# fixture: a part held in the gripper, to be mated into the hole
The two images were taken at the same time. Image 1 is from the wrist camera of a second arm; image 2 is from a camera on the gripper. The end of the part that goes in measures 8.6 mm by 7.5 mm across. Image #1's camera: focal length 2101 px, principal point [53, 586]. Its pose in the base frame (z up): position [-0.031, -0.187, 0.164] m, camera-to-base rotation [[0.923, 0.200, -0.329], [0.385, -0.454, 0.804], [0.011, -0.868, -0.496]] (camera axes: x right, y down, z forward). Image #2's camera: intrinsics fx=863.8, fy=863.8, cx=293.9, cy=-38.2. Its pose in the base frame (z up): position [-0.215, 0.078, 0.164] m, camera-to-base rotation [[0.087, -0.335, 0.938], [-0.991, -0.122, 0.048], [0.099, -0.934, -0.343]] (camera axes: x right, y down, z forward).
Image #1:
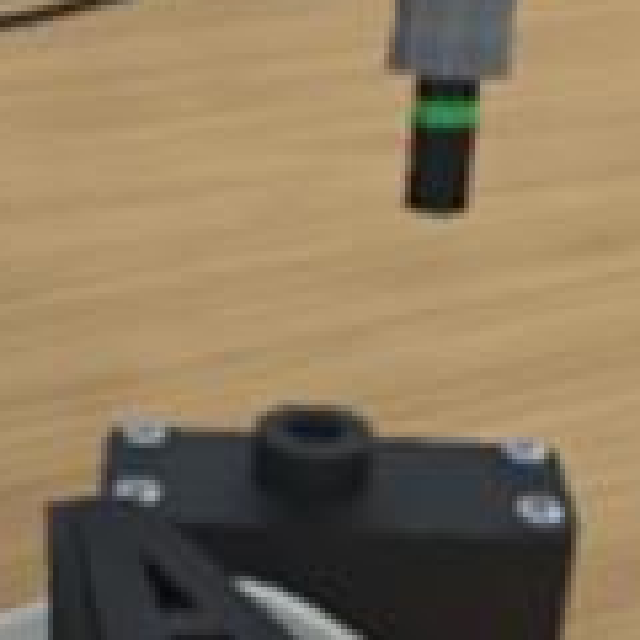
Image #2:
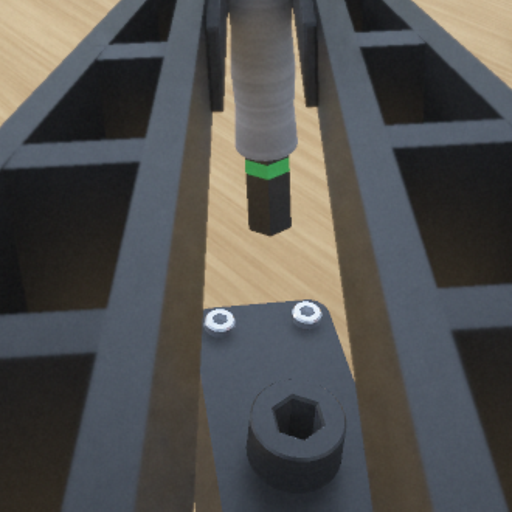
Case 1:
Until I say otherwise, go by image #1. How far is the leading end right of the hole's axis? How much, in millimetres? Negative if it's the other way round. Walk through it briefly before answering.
Leading end at [435, 209], hole at [314, 428]
Gap along the axis ≈ 31.0 mm
Pushed straight in, it lands at [413, 417]
Its miss has a component of 97.4 px right
Scale that way ≈ 7.13 px/mm
Offset = 97.4 / 7.13 = 13.7 mm
=> +13.7

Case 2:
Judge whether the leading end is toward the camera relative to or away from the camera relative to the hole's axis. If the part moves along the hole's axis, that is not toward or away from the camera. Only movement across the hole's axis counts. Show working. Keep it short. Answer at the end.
Image #1: leading end at [435, 209], hole at [314, 428]
Image #2: leading end at [269, 221], hole at [298, 416]
Let g be the gap along the axis, d the offset away from image #1's camera, and s the offset to the right in image #1
s ≈ 13.7 mm
In image #1 it looks 30.6 mm out along the axis: 0.91 g + 0.42 d - 0.01 s = 30.6
In image #2 it looks -9.5 mm across the axis (right is positive): -0.97 d - 0.25 s = -9.5
Solving: g = 30.9 mm, d = 6.3 mm
=> Away

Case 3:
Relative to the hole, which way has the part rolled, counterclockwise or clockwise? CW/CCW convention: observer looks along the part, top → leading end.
Clockwise

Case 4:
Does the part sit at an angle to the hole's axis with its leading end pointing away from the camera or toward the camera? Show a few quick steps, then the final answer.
If it were straight, the part would be seen about 71° from end-on
It's seen about 78° from end-on
Its top leans 78 - 71 = 7° away from the camera, so its leading end points toward the camera
=> Toward
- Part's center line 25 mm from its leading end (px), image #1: [453, 19]
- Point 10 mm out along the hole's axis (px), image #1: [319, 363]
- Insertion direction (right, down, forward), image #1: [-0.01, 0.87, 0.50]
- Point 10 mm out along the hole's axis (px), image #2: [304, 372]
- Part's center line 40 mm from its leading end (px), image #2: [260, 16]
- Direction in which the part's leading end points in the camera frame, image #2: [0.03, 0.93, 0.36]
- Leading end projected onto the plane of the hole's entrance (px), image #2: [255, 357]
